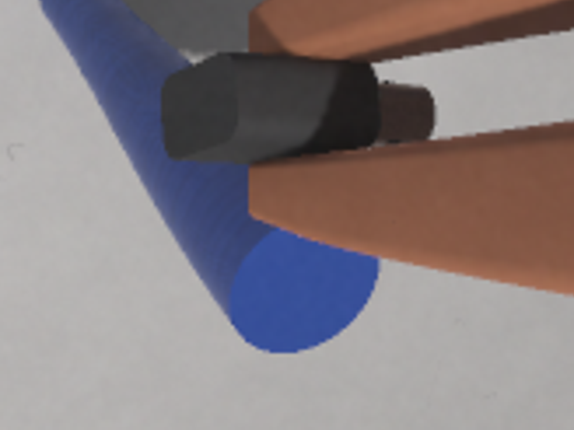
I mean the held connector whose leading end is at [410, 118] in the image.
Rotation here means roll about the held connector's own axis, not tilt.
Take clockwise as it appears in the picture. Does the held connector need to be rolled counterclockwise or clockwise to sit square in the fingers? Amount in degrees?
Clockwise, 6°
